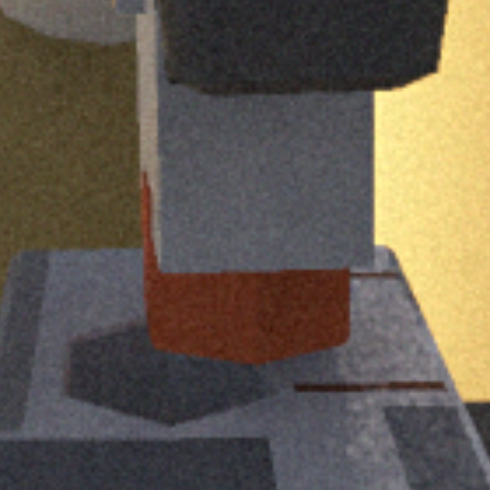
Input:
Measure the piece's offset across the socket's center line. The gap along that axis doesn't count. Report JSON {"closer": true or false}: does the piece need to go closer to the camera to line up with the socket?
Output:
{"closer": true}

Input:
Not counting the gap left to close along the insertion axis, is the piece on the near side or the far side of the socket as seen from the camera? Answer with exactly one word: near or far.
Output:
far

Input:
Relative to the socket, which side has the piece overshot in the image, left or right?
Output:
Right

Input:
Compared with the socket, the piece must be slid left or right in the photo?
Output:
Left

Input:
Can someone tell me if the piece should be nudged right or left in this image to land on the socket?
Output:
It should be nudged left.

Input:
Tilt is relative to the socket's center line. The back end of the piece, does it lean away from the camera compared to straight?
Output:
Yes

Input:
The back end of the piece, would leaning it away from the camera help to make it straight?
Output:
No
